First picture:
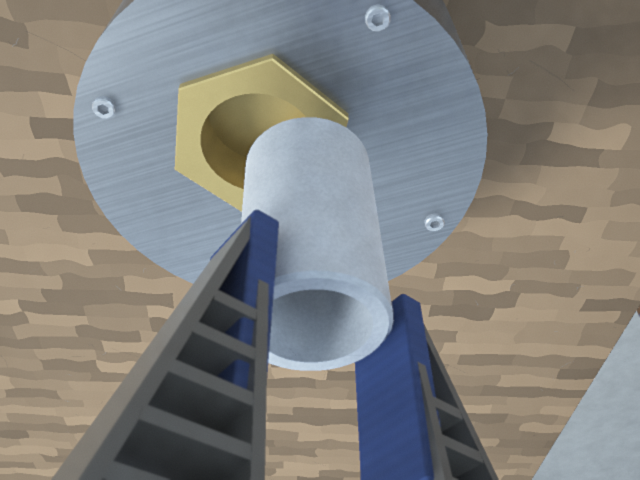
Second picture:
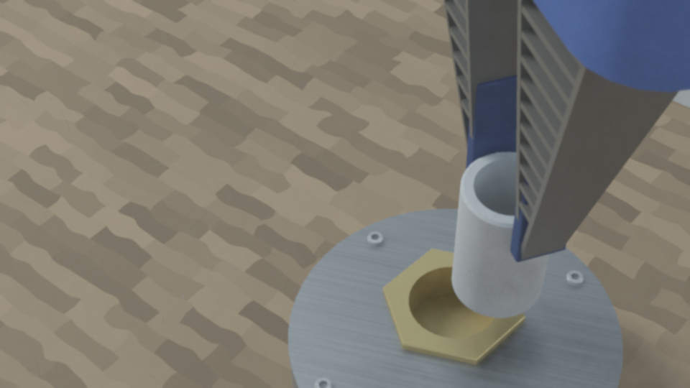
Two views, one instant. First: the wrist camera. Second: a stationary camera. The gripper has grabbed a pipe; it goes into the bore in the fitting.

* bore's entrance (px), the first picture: (258, 145)
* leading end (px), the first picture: (307, 169)
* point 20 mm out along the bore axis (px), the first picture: (252, 189)
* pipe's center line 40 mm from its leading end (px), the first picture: (312, 290)
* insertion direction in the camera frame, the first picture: [0.00, -0.67, 0.74]
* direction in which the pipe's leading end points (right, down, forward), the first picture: [-0.04, -0.70, 0.71]
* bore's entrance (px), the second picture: (453, 301)
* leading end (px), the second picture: (496, 280)
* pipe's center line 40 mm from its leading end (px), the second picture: (507, 206)
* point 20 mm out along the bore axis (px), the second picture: (455, 266)
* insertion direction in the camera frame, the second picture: [0.03, 0.68, 0.73]
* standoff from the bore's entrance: 17.5 mm
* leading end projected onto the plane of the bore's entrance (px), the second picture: (493, 310)
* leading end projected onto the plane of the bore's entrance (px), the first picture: (308, 132)

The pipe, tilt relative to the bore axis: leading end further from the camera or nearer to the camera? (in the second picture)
further

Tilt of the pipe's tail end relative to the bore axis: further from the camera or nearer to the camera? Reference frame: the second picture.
nearer

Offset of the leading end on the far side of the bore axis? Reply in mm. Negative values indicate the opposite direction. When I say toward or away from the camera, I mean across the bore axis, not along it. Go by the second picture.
-2.2

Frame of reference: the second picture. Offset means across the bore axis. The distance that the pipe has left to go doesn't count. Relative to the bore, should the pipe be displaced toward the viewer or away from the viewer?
Away from the viewer

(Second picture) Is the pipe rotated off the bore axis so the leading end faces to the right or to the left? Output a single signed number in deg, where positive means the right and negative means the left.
-0.9

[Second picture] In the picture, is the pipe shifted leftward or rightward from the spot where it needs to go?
It's shifted rightward.

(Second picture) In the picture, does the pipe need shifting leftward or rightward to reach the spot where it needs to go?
It needs shifting leftward.
